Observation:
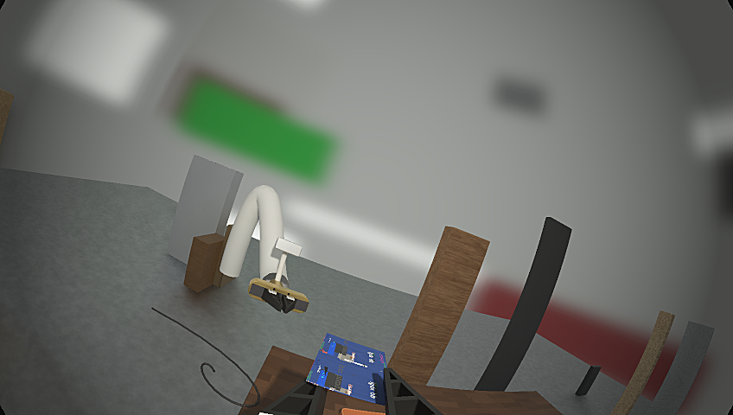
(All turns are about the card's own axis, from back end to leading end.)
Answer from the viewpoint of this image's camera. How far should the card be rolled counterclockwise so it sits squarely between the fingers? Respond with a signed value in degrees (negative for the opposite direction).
20.3

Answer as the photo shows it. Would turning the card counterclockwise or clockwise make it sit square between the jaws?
Counterclockwise

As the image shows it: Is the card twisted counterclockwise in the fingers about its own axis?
No

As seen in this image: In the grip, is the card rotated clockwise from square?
Yes
